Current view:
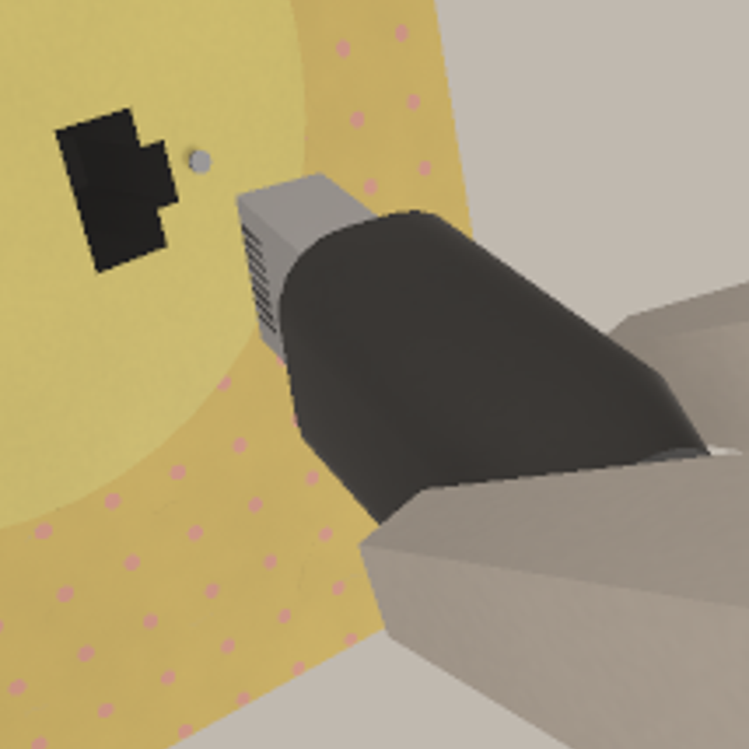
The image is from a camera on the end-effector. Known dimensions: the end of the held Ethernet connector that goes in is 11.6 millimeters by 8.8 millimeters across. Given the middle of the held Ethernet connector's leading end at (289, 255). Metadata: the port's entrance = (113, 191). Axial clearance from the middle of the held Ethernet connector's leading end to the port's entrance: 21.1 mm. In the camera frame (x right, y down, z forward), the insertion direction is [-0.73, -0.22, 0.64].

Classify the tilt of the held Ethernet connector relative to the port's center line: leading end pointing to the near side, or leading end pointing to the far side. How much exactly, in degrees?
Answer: 11 deg to the far side

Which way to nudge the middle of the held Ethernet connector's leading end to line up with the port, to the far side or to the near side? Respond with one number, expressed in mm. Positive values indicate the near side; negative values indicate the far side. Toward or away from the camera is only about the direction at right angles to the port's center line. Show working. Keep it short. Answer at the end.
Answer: Leading end at (289, 255), port at (113, 191)
Gap along the axis ≈ 21.1 mm
Pushed straight in, it lands at (134, 223)
Its miss has a component of 25.7 px to the far side
Scale that way ≈ 10.84 px/mm
Offset = 25.7 / 10.84 = 2.4 mm
So: +2.4

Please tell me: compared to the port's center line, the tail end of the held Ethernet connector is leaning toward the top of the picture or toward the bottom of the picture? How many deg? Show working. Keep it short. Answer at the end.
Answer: Leading end at (289, 255)
30 mm back along its center line: (493, 441)
If it were straight, that would be at (598, 319)
The difference has a component of 136.3 px toward the bottom of the picture
At about 16.93 px/mm, that's 136.3 / 16.93 = 8.1 mm
Its tail end leans asin(8.1 / 30) = 16° that way, so its leading end points toward the top of the picture
So: 16 deg down
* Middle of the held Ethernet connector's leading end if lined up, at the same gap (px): (268, 219)
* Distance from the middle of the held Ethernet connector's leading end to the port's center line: 3.3 mm
